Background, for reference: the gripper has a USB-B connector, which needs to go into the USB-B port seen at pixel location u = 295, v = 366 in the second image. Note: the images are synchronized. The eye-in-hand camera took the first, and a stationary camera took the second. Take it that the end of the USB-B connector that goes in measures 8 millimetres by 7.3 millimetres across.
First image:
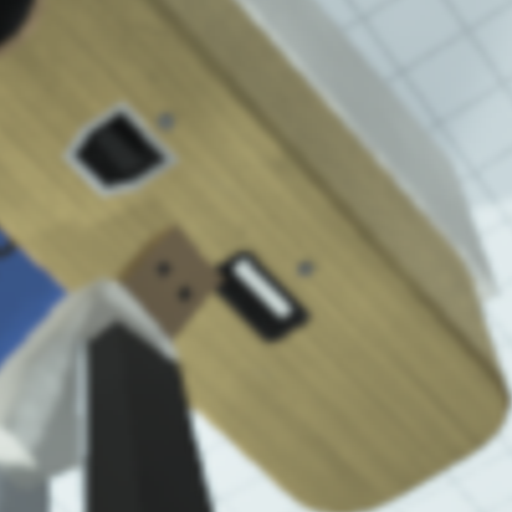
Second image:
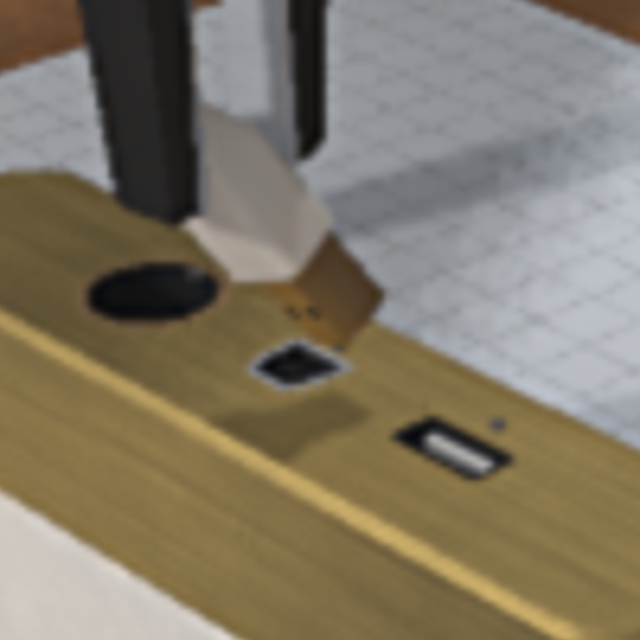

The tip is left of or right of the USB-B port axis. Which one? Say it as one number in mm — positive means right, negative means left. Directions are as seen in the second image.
+6.4

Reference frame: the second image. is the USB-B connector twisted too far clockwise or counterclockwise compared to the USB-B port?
counterclockwise

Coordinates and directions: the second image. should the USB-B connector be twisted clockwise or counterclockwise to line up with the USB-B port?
clockwise

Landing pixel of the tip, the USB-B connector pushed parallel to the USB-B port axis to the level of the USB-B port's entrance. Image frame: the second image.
(353, 395)

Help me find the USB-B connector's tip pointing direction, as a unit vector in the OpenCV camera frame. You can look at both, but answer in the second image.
[0.58, 0.68, 0.45]

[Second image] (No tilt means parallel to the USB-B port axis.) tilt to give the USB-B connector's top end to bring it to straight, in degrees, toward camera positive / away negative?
-7°

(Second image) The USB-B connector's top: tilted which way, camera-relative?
Toward the camera.

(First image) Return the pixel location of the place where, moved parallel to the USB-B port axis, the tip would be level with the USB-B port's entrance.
(173, 209)

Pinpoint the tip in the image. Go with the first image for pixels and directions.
(179, 259)

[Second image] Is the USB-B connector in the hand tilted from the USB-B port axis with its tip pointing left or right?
Right

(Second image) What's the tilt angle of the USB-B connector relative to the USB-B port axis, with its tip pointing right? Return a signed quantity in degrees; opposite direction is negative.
+33

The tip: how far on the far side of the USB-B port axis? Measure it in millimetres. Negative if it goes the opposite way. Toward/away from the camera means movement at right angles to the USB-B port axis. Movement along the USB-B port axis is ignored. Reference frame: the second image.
-7.7

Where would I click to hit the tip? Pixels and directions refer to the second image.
(349, 322)

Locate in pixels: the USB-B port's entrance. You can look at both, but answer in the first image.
(117, 153)

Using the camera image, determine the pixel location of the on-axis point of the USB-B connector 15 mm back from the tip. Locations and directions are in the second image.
(269, 231)

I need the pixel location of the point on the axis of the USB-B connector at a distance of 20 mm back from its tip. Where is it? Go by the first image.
(81, 376)
